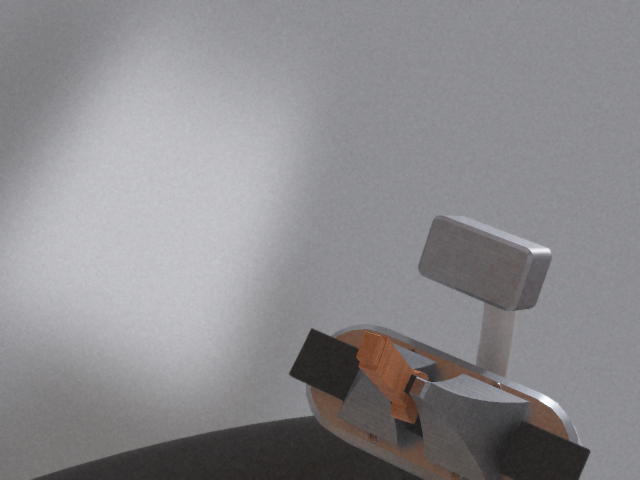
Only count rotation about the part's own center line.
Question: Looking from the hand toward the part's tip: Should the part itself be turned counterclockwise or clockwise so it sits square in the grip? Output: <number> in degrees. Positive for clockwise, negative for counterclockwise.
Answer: -7
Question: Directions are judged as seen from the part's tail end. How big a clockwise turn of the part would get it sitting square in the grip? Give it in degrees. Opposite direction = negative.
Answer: -7
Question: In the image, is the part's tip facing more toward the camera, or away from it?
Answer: toward
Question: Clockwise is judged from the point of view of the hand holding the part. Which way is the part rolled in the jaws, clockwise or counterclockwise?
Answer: clockwise
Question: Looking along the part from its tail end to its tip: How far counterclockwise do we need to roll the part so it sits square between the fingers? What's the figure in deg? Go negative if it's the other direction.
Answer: +7
